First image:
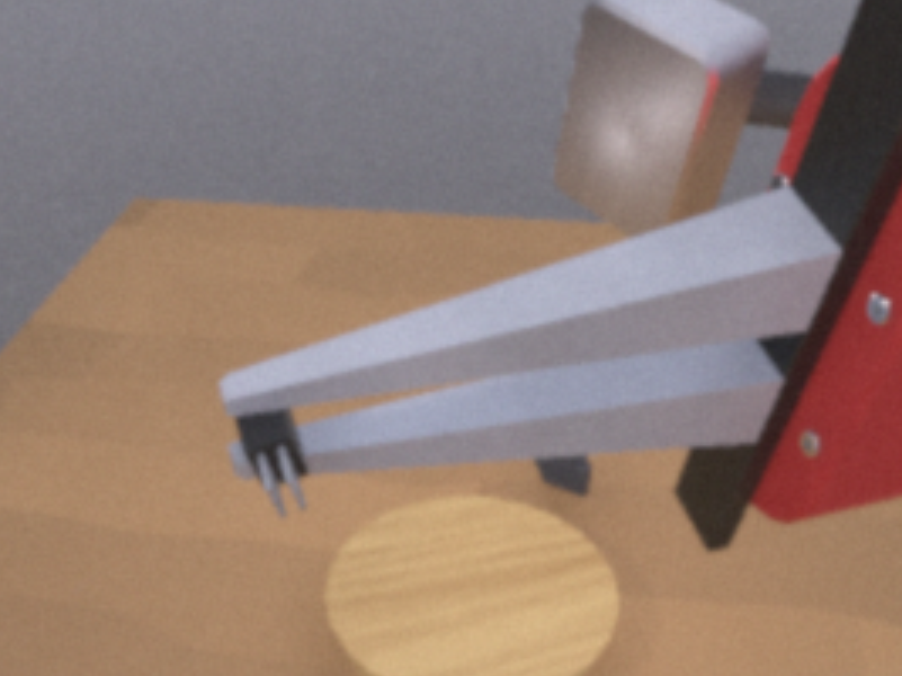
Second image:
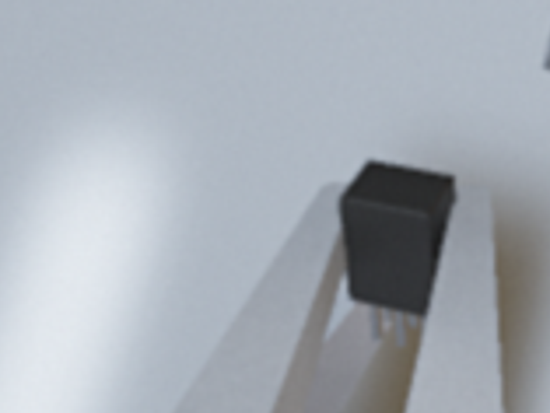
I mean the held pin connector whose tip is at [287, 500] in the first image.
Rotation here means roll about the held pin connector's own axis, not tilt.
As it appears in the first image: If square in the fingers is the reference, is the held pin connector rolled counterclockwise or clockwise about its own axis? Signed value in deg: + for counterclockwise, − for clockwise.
14
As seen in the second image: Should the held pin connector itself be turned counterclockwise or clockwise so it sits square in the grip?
counterclockwise
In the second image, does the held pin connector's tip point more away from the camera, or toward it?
away
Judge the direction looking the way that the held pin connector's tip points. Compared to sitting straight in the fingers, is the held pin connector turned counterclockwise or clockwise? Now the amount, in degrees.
14° clockwise
